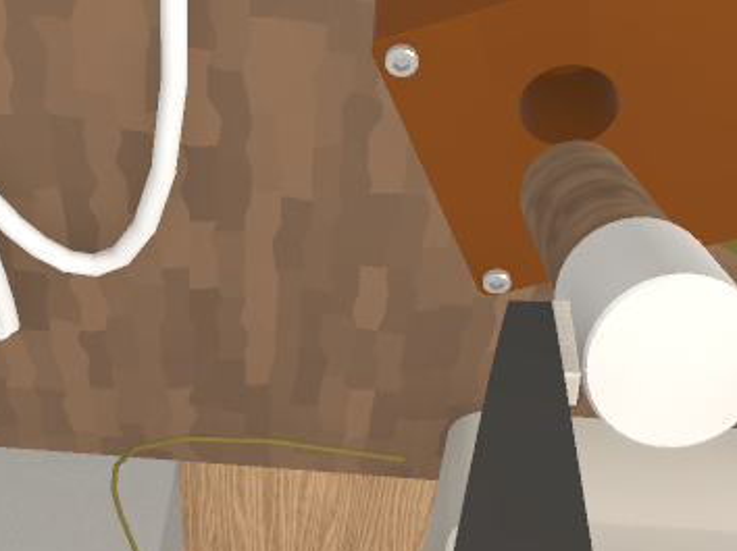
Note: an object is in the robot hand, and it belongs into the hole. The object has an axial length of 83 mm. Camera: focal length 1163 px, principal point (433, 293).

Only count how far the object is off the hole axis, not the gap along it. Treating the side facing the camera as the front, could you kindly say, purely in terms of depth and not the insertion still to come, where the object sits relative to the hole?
In front of it

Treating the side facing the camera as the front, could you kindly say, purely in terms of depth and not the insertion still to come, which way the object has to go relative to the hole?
Toward the back

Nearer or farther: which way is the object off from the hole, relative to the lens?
Nearer

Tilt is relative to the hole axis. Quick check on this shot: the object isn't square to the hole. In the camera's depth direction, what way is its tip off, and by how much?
Away from the camera, 26°

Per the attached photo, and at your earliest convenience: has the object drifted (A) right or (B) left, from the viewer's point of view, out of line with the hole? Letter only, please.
B

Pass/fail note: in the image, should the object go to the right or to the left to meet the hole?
To the right

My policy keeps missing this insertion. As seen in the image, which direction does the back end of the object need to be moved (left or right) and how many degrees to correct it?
Left, 7 degrees

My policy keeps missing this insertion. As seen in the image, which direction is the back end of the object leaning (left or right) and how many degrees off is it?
Right, 7 degrees
